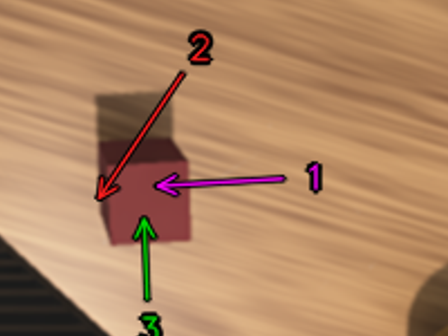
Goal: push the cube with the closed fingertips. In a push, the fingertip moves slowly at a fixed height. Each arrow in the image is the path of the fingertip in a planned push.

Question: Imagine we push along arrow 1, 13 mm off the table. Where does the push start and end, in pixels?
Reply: From [282, 178] to [158, 186]

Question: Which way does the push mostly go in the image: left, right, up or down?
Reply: left

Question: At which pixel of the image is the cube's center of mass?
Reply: [142, 188]

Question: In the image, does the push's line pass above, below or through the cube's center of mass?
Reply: Through it

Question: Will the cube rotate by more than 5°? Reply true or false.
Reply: false
